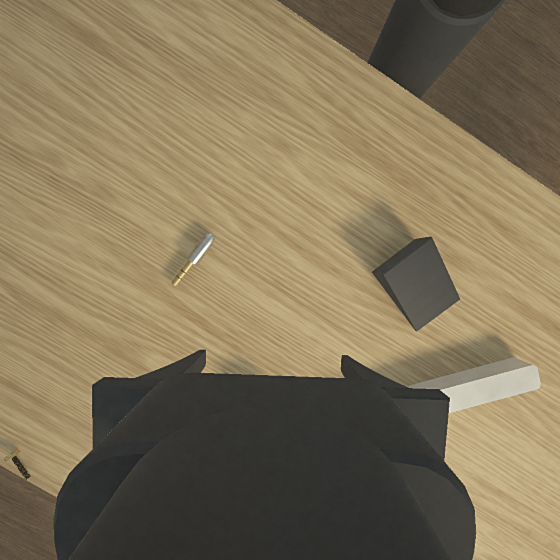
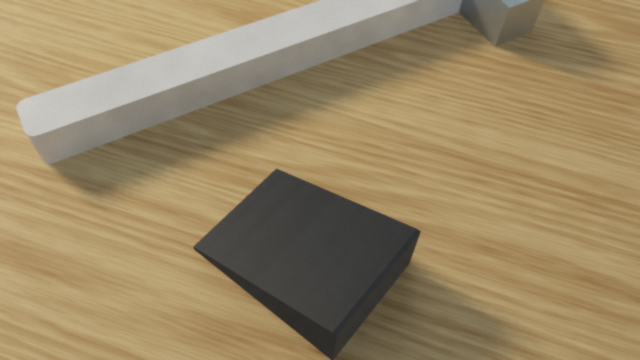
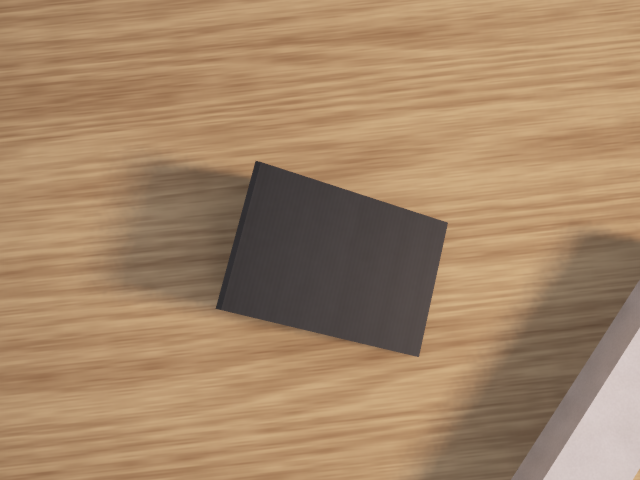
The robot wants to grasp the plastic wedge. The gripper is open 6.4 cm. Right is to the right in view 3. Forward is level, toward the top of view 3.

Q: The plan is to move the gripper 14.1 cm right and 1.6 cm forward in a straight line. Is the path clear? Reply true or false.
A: true
